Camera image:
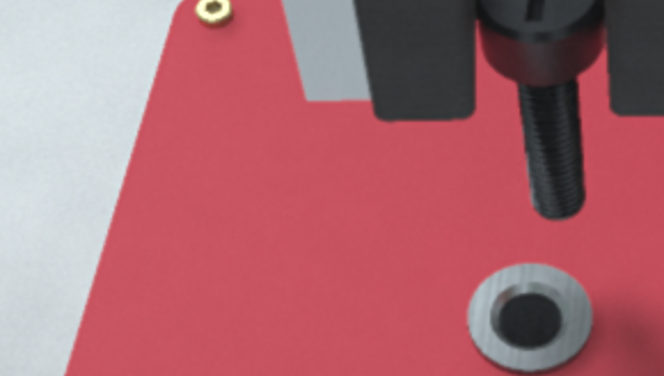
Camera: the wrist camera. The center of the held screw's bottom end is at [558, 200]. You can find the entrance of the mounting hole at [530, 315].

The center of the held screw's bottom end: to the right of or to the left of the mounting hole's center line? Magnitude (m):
0.0034 m right
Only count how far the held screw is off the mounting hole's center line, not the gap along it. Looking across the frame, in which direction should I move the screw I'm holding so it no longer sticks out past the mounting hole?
To the left.
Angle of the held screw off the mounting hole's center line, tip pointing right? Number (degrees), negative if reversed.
3
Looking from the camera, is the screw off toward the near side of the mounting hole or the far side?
Far side
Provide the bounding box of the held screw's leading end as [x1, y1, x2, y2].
[531, 178, 585, 222]
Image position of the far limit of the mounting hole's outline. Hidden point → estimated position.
[529, 288]
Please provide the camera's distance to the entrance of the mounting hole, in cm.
14.6 cm
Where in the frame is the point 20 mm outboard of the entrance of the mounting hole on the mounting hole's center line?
[525, 204]
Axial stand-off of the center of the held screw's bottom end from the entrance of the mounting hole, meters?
0.0103 m
